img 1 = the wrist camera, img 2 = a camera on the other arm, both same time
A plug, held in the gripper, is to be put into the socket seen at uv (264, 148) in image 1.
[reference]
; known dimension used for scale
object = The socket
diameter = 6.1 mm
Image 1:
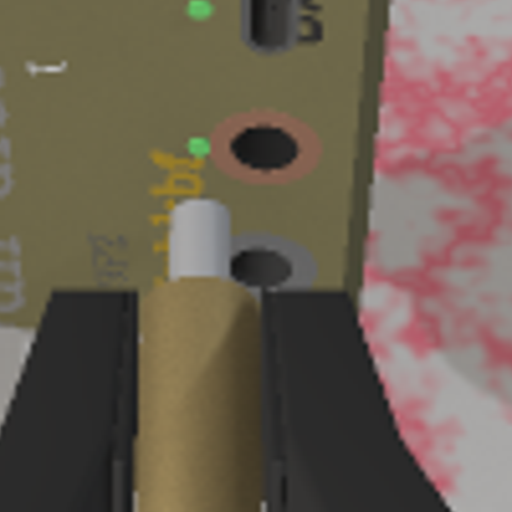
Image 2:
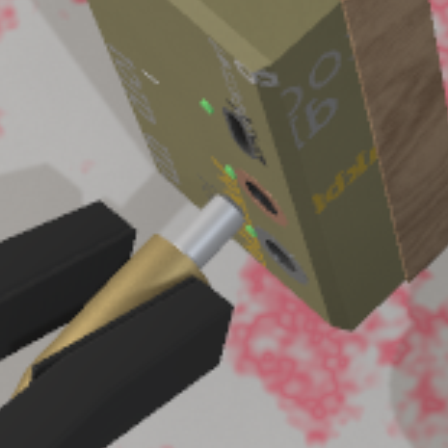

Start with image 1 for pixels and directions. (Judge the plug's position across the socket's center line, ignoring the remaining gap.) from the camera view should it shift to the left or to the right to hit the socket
to the right

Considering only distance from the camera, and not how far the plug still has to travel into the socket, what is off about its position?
It is too far from the camera

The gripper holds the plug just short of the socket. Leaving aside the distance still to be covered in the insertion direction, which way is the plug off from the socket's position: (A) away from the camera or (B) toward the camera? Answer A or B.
A

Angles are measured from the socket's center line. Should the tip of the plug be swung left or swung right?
It should be swung right.

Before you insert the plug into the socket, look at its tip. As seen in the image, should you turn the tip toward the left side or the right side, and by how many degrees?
The right side, 4 degrees
